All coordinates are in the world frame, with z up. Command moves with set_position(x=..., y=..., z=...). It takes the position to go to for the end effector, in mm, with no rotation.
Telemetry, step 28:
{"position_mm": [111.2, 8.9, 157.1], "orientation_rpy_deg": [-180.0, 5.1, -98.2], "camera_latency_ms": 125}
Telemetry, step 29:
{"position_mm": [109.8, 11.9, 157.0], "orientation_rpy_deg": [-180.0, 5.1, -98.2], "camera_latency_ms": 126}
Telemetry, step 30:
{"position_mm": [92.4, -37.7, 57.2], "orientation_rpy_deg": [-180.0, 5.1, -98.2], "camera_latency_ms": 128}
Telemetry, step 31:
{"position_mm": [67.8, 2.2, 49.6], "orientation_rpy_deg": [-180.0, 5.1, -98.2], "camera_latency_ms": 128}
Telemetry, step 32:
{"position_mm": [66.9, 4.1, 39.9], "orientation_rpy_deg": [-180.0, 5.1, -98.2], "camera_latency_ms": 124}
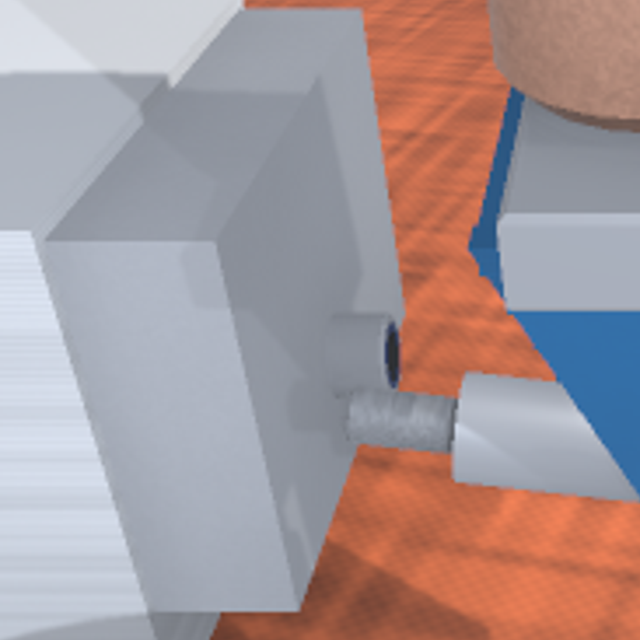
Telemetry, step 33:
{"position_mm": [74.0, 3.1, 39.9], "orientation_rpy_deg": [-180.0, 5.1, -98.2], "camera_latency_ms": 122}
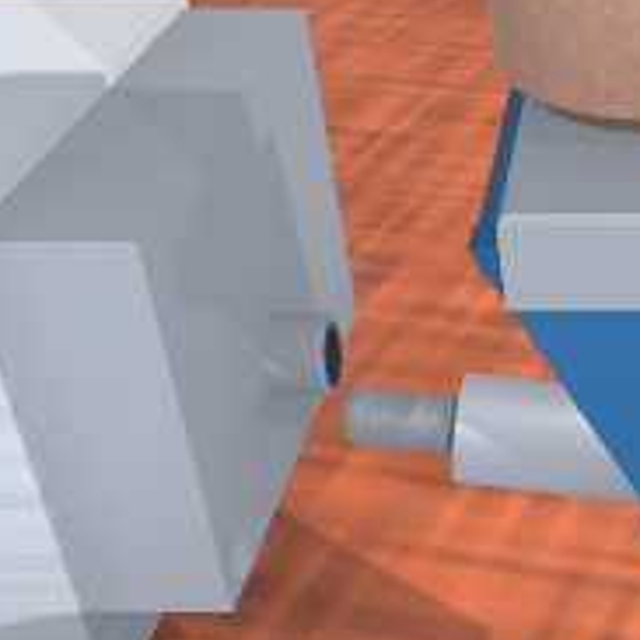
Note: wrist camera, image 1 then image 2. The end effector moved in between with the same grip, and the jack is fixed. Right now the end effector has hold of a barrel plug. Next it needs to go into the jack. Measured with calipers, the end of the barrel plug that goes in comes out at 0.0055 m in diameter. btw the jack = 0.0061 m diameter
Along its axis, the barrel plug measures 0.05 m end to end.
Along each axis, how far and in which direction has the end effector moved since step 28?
[-37.2, -5.8, -117.2]
